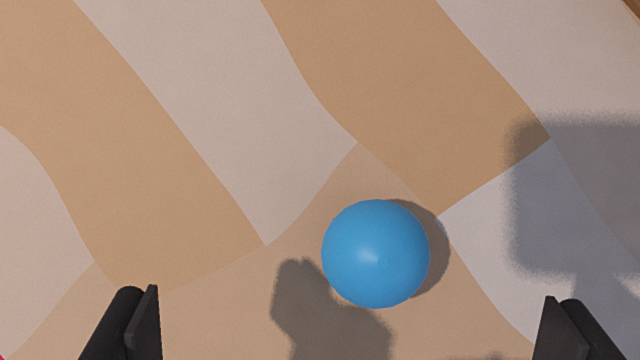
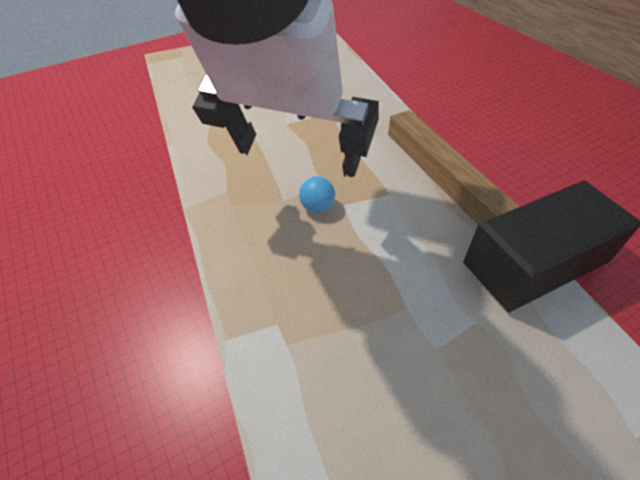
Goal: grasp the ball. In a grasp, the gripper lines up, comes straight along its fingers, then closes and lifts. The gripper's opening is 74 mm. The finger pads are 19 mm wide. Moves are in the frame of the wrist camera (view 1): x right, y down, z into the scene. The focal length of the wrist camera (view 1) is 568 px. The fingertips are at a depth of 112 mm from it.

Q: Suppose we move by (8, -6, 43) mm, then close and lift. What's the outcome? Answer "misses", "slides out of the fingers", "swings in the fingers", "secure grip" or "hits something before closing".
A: secure grip

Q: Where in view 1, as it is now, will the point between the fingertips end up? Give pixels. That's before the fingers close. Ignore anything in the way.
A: (372, 268)

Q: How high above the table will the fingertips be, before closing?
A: 16 mm

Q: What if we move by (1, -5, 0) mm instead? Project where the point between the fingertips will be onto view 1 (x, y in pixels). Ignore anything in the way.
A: (353, 307)
